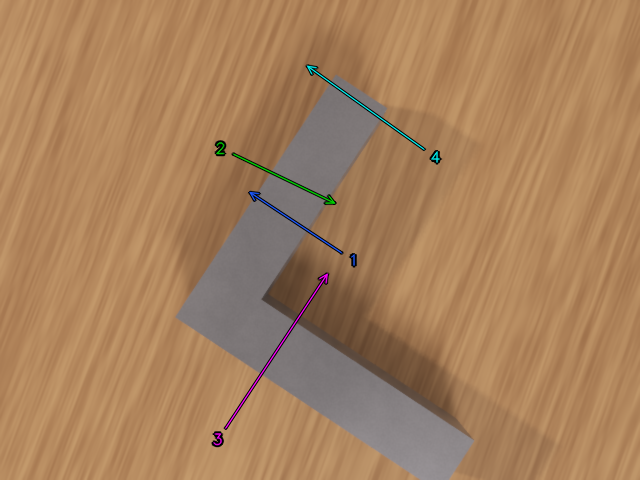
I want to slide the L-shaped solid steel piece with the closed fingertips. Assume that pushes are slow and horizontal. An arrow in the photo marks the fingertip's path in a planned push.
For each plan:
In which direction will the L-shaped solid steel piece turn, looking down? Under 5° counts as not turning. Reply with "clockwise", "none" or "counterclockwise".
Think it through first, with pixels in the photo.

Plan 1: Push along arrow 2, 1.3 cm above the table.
Center of mass: (313, 294)
Path: (233, 154) to (334, 203)
Looking along the push, its line passes 3.7 cm left of the center of mass.
Pushing on the left turns it clockwise.
Answer: clockwise
